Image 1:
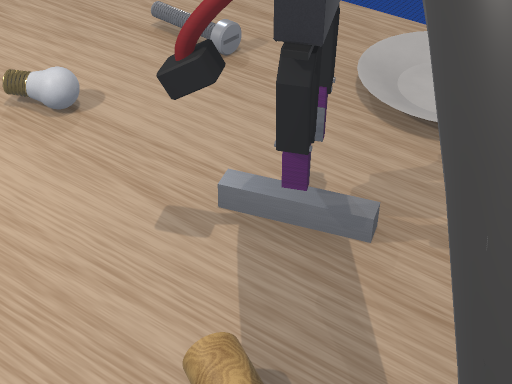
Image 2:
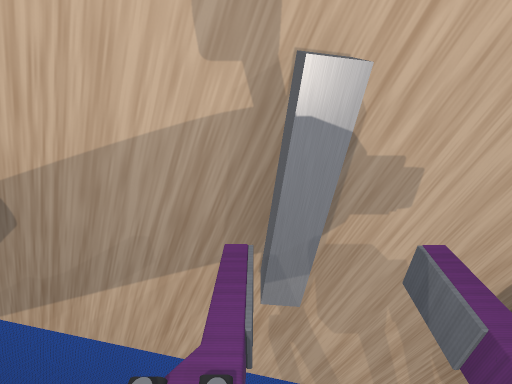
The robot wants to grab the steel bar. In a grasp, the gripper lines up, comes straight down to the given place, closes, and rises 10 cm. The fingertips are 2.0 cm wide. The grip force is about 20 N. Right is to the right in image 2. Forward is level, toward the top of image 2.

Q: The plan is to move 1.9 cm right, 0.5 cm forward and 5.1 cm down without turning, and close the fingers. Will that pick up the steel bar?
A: No
